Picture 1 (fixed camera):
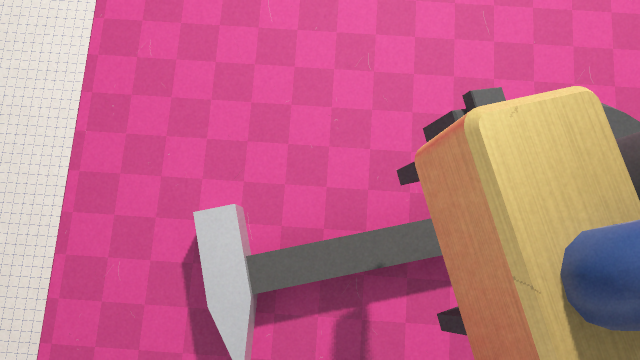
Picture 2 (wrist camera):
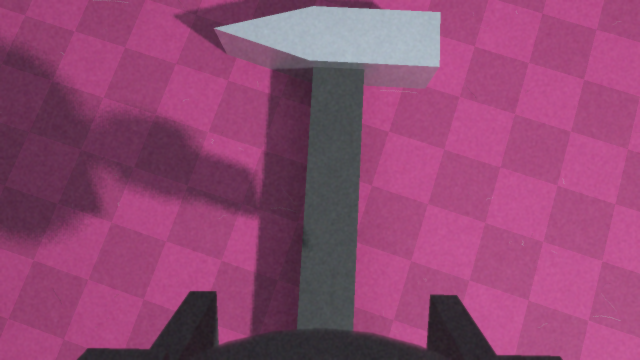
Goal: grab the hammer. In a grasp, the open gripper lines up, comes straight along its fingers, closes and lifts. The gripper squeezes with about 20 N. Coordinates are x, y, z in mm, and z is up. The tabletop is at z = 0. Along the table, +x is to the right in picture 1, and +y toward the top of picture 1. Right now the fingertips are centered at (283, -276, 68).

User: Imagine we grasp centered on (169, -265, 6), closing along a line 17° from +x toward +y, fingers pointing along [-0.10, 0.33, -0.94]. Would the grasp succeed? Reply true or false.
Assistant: true
